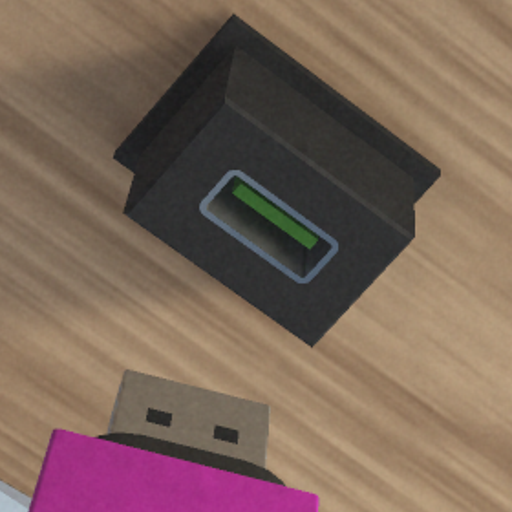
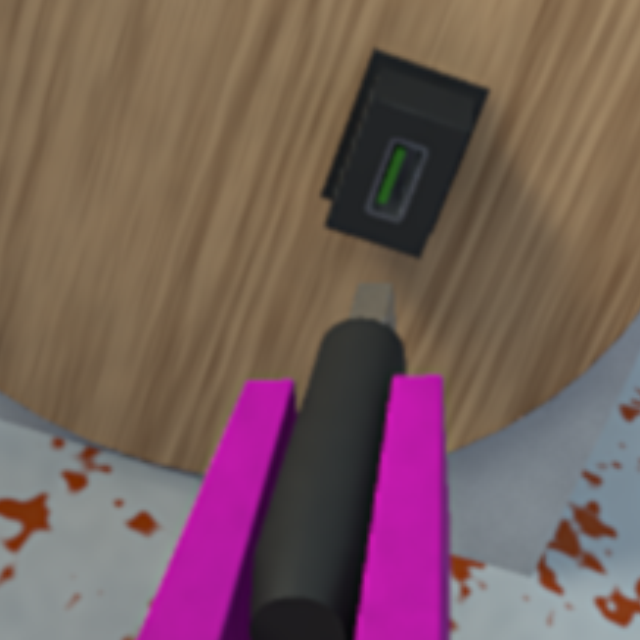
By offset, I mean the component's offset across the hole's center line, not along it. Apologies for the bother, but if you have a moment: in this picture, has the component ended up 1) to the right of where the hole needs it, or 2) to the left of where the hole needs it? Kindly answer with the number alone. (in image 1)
2
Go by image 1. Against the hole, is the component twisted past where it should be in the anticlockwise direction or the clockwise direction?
anticlockwise
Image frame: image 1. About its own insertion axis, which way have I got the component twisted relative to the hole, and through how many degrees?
Counterclockwise, through 22 degrees.
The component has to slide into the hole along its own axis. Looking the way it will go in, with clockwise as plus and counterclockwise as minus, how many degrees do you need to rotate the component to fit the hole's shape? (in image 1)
+22°
